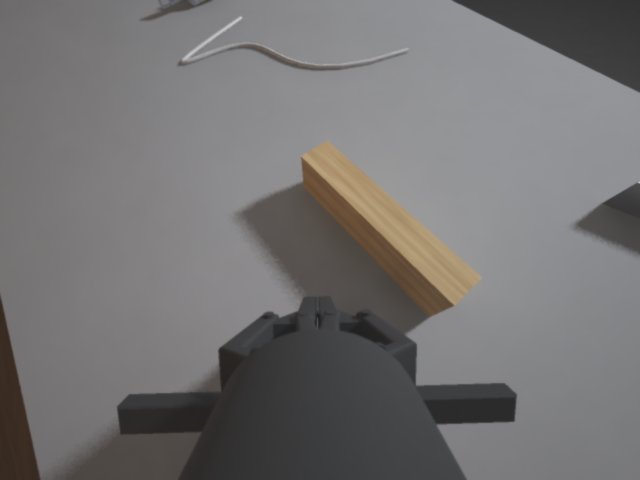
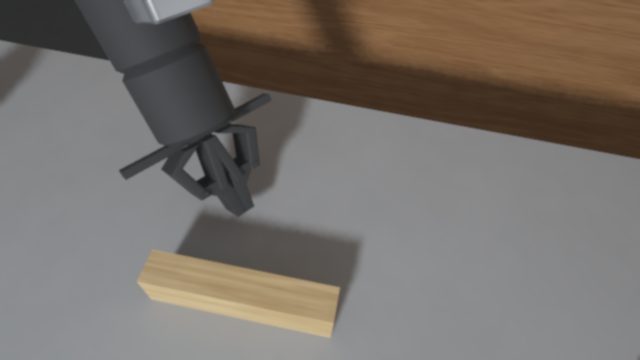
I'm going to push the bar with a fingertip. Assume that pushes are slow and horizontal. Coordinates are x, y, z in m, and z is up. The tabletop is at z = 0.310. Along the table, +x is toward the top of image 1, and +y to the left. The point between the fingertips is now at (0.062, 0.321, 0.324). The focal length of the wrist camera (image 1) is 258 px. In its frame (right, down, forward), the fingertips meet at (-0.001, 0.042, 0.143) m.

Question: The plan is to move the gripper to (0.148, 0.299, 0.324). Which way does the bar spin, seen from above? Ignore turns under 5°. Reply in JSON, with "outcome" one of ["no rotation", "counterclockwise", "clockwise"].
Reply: {"outcome": "clockwise"}
